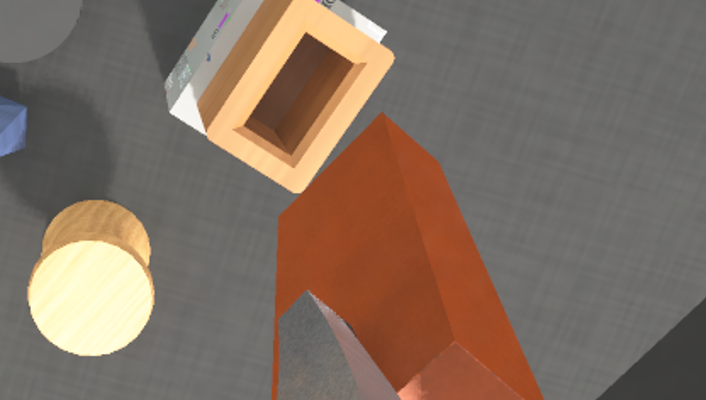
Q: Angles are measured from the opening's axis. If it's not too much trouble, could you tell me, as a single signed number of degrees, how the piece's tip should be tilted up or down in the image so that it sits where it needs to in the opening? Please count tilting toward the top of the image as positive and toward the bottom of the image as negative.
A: -5°

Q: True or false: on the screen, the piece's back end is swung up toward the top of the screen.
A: False

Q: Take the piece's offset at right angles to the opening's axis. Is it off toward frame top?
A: No

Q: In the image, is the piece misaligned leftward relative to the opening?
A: Yes

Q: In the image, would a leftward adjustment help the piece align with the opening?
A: No

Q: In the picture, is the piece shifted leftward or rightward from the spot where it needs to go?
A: It's shifted leftward.

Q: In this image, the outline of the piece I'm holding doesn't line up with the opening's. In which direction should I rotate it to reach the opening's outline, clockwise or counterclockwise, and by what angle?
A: Counterclockwise, 8°.

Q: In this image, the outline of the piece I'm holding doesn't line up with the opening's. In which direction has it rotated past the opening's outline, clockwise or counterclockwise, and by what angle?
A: Clockwise, 8°.

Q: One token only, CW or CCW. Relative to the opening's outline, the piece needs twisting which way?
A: CCW

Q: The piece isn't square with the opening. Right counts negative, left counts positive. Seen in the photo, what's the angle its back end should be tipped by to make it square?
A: -8°

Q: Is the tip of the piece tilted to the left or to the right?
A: The tip is tilted to the right.

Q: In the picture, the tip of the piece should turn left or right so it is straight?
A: left
